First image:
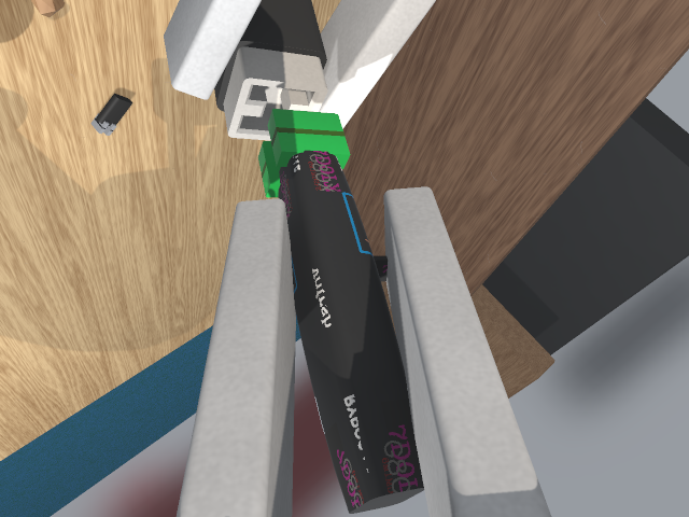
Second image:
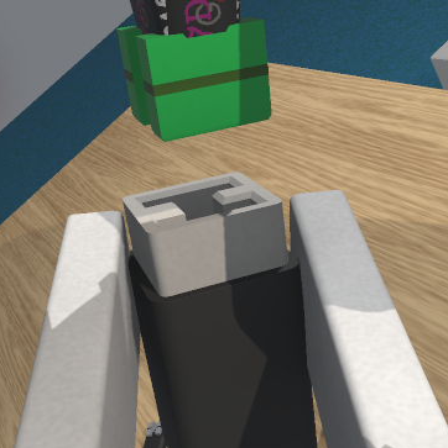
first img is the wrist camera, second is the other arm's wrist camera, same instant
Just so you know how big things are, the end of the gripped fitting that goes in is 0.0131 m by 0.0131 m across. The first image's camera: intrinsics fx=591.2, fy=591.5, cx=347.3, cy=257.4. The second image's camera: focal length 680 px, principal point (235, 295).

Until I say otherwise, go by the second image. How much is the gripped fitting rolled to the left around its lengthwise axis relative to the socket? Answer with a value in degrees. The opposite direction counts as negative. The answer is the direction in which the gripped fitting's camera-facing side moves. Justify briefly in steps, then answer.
Across its tip, its midline runs from (149, 130) to (247, 109)
Matched to the socket, that would run from (149, 129) to (248, 109)
So it's rolled about 2° to the right
Answer: -2
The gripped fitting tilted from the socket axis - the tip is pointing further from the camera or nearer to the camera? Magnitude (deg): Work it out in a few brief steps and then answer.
Tip at (199, 119)
10 mm back along its center line: (187, 31)
If it were straight, that would be at (186, 31)
The difference has a component of 0.4 px nearer to the camera
At about 0.71 px/mm, that's 0.4 / 0.71 = 0.6 mm
Its rear end leans asin(0.6 / 10) = 3° that way, so its tip points further from the camera
Answer: further, 3°
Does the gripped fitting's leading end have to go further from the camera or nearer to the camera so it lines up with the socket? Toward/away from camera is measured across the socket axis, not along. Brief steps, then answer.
The second image: tip at (199, 119), socket at (197, 199)
The first image: tip at (296, 134), socket at (276, 113)
Let g be the gap along the axis, d the offset away from the second image's camera, and s the offset to the right in the second image
s ≈ 1.8 mm
In the second image it looks 9.3 mm out along the axis: 0.95 g + 0.3 d = 9.3
In the first image it looks 3.0 mm across the axis (right is positive): -0.61 d - 0.79 s = 3.0
Solving: g = 12.1 mm, d = -7.2 mm
Answer: further
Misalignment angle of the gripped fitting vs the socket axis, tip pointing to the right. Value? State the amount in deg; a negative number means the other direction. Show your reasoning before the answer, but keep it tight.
Tip at (199, 119)
10 mm back along its center line: (187, 31)
If it were straight, that would be at (186, 31)
The difference has a component of 1.3 px to the right
At about 8.88 px/mm, that's 1.3 / 8.88 = 0.1 mm
Its rear end leans asin(0.1 / 10) = 1° that way, so its tip points to the left
Answer: -1
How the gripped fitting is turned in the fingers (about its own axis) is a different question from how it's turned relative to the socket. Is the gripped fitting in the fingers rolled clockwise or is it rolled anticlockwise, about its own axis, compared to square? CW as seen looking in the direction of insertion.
clockwise
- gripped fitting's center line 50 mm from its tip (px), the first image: (355, 372)
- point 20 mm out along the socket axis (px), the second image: (173, 46)
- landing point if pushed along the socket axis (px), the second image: (214, 214)
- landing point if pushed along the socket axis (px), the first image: (286, 88)
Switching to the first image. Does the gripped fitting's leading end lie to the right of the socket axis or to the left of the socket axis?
right
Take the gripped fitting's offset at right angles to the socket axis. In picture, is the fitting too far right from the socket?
Yes
